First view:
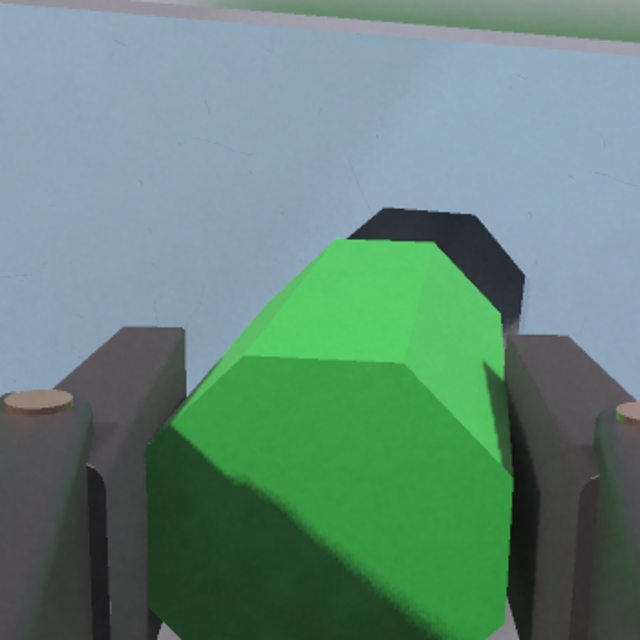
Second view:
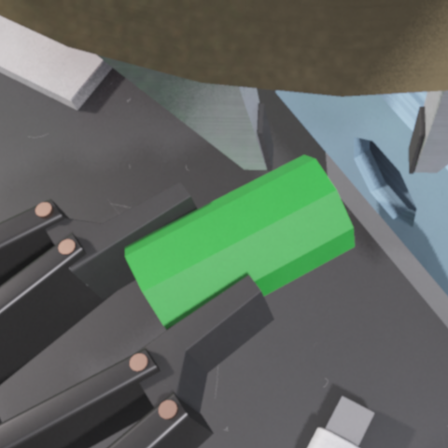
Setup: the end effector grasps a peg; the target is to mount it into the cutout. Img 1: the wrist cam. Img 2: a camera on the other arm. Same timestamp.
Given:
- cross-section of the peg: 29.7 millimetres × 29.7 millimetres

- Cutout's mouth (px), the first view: x=418, y=318
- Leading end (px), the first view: x=381, y=355
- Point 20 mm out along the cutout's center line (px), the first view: x=427, y=354
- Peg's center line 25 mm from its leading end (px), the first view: x=362, y=412
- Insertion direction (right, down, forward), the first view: [0.01, -0.25, 0.97]
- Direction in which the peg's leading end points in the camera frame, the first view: [0.12, -0.24, 0.96]
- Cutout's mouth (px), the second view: x=383, y=182
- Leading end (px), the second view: x=329, y=200
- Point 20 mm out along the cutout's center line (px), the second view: x=331, y=217
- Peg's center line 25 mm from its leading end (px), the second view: x=257, y=238
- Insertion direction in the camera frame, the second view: [0.80, -0.56, 0.20]
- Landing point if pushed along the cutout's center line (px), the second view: x=372, y=172
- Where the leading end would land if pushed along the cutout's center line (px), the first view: x=378, y=325
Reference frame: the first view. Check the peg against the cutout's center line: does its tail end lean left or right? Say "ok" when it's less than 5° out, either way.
Left
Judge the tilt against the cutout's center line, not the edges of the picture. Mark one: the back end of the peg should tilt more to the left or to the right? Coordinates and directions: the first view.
right
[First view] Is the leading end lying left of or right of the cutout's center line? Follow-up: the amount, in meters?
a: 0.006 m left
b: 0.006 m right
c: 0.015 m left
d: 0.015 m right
a
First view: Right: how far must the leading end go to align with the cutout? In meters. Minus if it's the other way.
0.006
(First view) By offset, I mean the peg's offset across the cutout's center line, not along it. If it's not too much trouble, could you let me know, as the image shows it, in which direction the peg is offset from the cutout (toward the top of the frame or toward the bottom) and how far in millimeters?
Toward the bottom of the frame, 1 mm
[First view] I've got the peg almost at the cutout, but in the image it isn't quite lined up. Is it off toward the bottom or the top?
bottom
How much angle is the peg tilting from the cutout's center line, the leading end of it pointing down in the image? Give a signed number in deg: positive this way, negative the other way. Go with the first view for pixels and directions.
0
